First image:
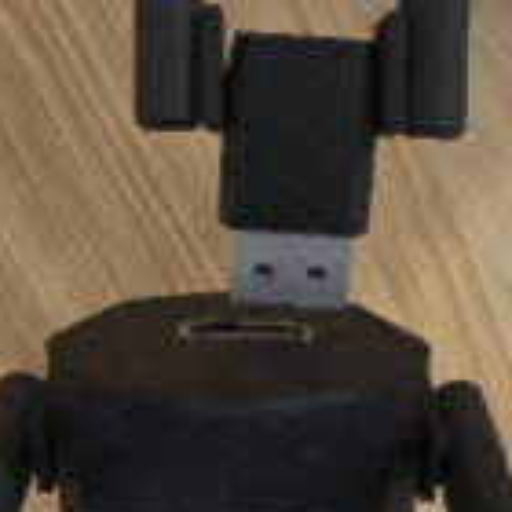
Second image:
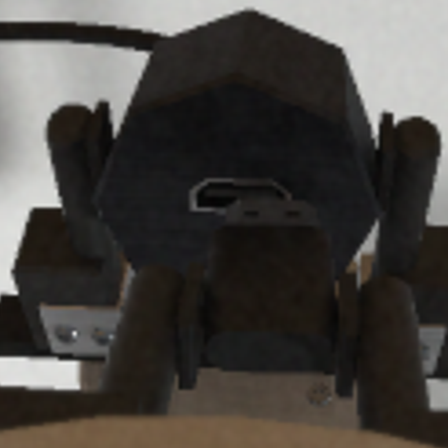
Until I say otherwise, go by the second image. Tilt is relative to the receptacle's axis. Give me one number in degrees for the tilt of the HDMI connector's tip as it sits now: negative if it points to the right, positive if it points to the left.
+2°

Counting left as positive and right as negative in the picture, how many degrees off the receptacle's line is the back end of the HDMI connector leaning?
-2°

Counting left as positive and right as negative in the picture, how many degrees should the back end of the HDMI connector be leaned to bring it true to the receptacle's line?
2°

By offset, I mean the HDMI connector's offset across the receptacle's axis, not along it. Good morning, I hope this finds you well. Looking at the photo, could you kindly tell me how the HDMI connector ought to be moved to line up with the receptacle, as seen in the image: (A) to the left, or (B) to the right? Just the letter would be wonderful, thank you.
A
